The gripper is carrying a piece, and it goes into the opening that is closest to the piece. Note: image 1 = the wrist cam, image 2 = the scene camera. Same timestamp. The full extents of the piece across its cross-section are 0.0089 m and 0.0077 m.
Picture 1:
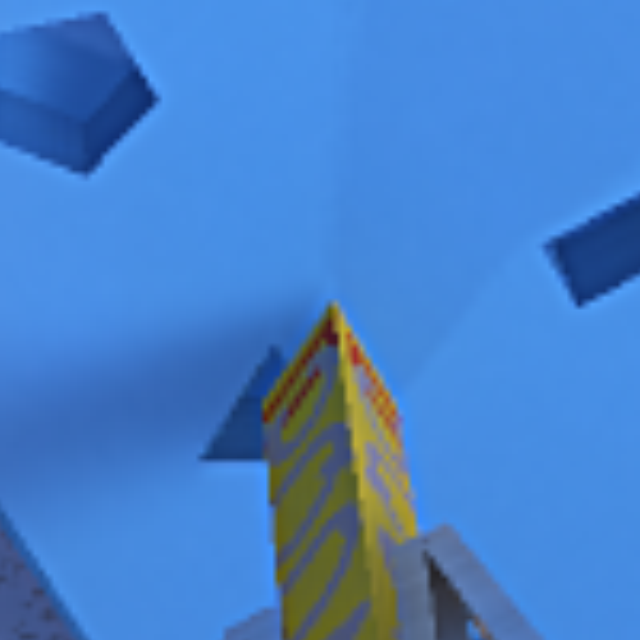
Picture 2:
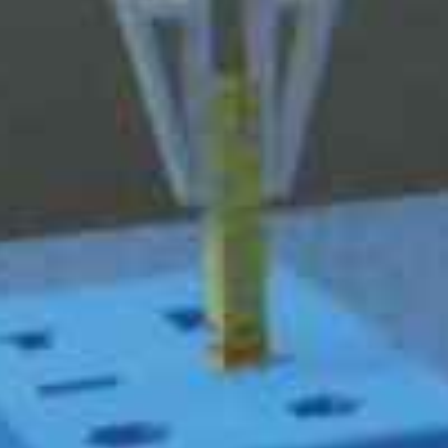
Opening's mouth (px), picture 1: (273, 424)
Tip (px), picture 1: (330, 369)
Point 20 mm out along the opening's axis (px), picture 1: (299, 596)
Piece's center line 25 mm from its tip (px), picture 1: (358, 590)
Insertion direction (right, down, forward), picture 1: [-0.02, -0.27, 0.96]
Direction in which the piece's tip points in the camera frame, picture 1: [0.01, -0.28, 0.96]
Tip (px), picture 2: (233, 365)
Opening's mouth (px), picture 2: (266, 359)
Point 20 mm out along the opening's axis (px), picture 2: (257, 220)
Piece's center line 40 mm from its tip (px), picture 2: (225, 81)
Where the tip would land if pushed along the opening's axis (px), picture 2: (233, 367)
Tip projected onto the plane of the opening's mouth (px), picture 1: (330, 366)
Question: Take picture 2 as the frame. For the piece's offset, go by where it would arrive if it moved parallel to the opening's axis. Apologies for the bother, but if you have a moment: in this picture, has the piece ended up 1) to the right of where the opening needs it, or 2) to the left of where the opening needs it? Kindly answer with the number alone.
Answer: 2
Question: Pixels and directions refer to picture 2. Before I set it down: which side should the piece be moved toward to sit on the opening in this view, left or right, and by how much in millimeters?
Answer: Right, 4.6 millimeters
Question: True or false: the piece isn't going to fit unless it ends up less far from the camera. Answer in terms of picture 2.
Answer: False
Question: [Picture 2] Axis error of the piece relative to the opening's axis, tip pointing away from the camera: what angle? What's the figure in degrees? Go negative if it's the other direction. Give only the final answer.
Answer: -0.6
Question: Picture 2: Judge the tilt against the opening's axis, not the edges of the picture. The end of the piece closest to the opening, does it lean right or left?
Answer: It leans left.
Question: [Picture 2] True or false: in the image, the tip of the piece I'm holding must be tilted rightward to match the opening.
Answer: True
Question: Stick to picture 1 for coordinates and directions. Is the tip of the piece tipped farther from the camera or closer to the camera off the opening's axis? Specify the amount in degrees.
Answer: Closer, 0.7°
